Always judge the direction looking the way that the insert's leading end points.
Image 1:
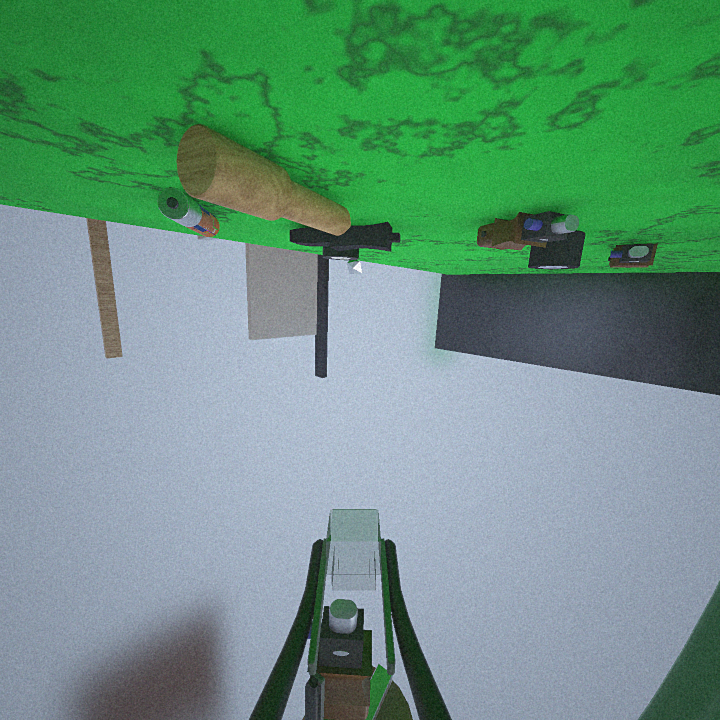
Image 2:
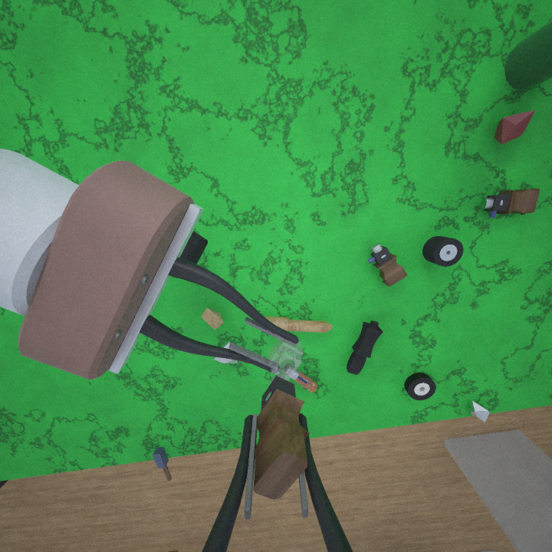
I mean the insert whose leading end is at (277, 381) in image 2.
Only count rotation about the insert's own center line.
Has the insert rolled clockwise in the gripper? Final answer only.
Yes
